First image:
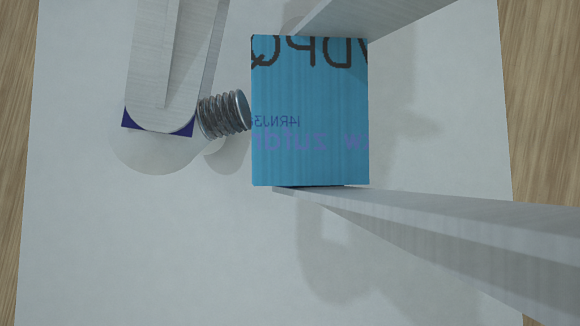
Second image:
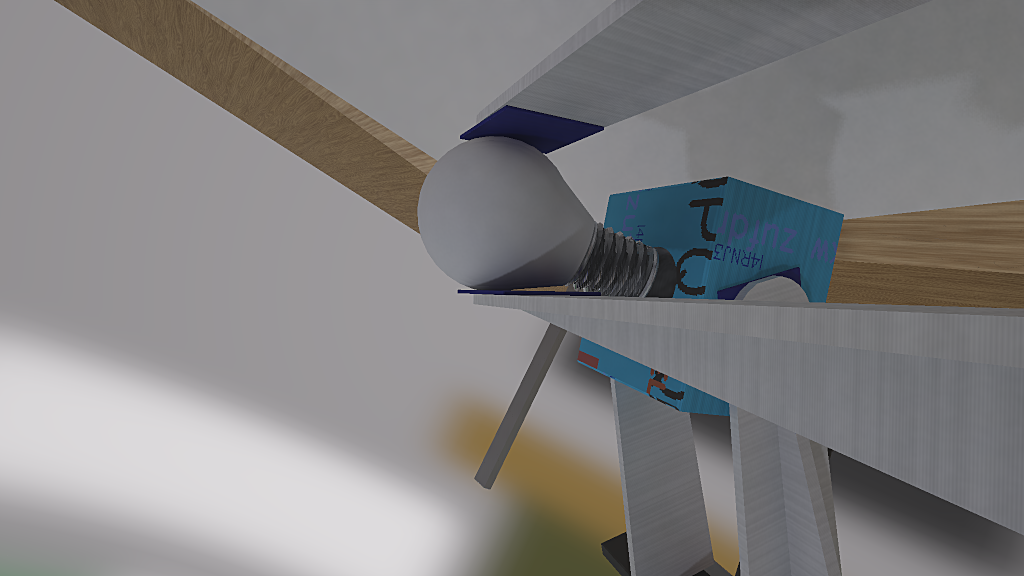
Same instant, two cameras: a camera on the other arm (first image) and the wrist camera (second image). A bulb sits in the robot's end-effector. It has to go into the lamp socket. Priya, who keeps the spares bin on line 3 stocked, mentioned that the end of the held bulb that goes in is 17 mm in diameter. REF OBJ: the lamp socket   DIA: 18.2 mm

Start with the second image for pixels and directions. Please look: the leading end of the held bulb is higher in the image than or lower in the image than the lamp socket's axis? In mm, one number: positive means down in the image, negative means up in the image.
-0.3
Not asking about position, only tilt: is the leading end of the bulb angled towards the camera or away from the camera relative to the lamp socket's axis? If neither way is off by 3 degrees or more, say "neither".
Towards
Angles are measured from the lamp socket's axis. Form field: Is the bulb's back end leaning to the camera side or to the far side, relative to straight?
The back end leans 14° to the far side.
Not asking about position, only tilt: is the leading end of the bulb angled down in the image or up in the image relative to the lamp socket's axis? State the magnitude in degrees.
Down, 12 degrees
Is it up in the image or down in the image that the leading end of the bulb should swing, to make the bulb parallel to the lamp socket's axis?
Up
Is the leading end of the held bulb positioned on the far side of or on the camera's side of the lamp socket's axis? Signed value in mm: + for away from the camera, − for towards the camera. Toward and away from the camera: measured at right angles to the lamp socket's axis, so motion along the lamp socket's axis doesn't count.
-0.4
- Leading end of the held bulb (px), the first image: [245, 109]
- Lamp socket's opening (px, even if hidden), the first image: [254, 110]
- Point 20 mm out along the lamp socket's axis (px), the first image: [201, 109]
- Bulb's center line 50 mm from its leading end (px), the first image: [130, 140]
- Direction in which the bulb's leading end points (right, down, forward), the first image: [0.97, -0.23, -0.11]
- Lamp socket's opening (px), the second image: [650, 284]
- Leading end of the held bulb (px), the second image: [640, 280]
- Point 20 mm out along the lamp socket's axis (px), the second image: [578, 269]
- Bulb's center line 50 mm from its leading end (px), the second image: [444, 193]
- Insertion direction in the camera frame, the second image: [0.91, 0.16, 0.37]
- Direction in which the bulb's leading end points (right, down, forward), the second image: [0.91, 0.38, 0.15]
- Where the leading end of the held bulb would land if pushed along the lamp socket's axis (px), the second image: [652, 282]
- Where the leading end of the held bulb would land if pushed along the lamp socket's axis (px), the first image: [254, 109]
